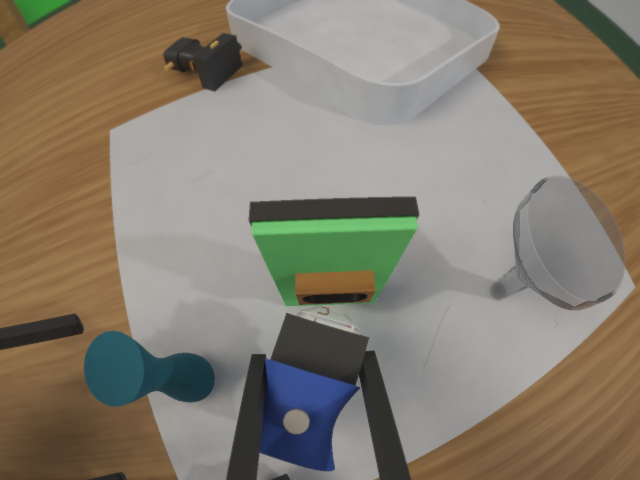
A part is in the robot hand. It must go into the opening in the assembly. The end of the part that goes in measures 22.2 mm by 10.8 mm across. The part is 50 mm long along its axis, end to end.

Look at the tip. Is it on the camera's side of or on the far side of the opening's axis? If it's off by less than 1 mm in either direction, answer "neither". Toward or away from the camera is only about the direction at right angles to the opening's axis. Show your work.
Tip at [332, 311], opening at [335, 298]
Gap along the axis ≈ 5.1 mm
Pushed straight in, it lands at [331, 296]
Its miss has a component of 2.1 px towards the camera
Scale that way ≈ 0.71 px/mm
Offset = 2.1 / 0.71 = 3.0 mm
So: Camera's side

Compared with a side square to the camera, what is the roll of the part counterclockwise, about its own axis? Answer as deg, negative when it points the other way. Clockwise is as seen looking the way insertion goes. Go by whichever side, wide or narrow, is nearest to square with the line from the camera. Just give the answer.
1

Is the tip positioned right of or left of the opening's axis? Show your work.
Tip at [332, 311], opening at [335, 298]
Gap along the axis ≈ 5.1 mm
Pushed straight in, it lands at [331, 296]
Its miss has a component of 3.4 px left
Scale that way ≈ 2.88 px/mm
Offset = 3.4 / 2.88 = 1.2 mm
So: Left

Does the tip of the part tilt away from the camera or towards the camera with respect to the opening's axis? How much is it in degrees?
2 deg away

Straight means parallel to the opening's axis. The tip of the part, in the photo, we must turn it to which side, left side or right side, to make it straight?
left

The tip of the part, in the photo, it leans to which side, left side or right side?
right

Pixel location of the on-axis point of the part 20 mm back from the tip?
[314, 367]

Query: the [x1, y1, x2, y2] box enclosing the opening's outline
[302, 293, 367, 303]

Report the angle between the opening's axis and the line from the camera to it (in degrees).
76

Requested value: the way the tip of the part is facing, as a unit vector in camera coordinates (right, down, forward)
[0.29, -0.86, 0.41]
